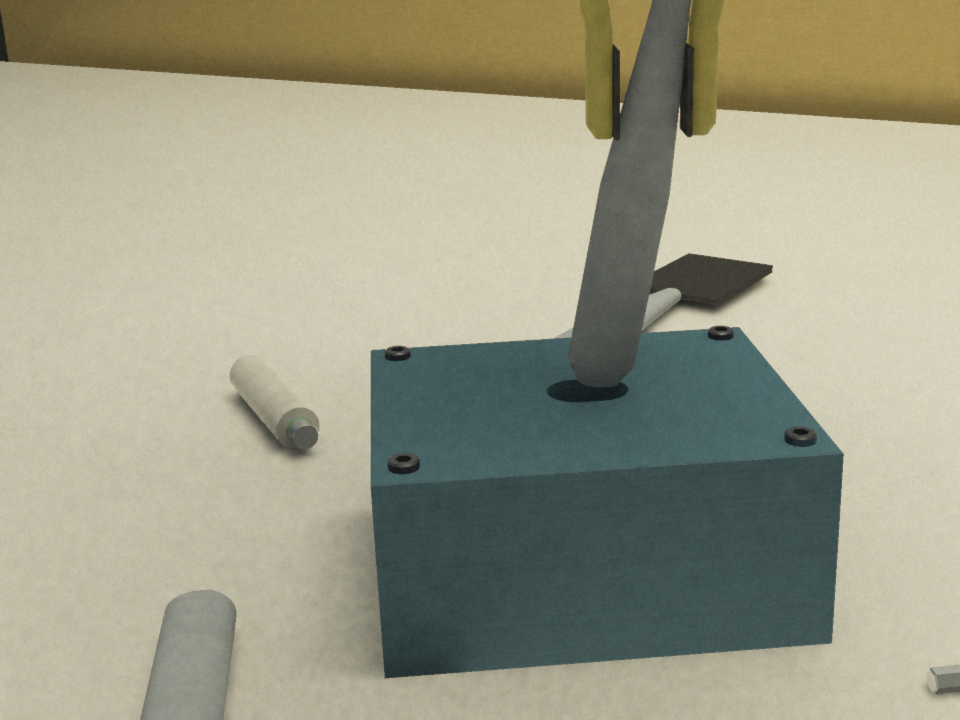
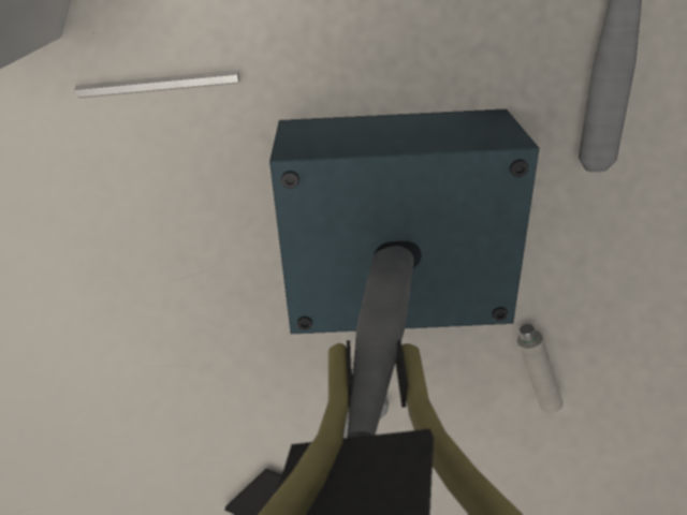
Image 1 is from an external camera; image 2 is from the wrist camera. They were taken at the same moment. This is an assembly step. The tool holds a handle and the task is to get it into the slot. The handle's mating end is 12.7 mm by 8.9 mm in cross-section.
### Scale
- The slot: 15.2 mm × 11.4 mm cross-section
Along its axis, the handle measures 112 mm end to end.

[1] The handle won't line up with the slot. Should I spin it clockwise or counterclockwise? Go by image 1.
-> Spin it 17.4° clockwise.

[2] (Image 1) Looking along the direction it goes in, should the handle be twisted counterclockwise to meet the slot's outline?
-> No.

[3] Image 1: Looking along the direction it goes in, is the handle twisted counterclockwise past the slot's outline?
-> Yes.

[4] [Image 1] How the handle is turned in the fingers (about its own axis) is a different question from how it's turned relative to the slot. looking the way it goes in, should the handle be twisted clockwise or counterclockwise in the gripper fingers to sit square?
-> clockwise

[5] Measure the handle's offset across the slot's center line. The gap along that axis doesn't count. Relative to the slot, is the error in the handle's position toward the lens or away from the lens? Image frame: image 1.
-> Toward the lens

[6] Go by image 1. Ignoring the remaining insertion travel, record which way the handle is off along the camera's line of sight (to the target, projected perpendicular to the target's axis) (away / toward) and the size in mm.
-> Toward, 3 mm

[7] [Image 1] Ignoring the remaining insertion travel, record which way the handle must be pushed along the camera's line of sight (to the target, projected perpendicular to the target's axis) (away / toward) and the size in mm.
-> Away, 3 mm

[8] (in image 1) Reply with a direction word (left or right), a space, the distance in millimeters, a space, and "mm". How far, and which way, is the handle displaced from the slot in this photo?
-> right 2 mm

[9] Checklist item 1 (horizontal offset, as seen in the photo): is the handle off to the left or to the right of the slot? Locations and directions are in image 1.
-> Right

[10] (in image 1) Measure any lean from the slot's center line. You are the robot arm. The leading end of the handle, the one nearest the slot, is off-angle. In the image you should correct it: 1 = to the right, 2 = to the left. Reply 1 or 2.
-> 1
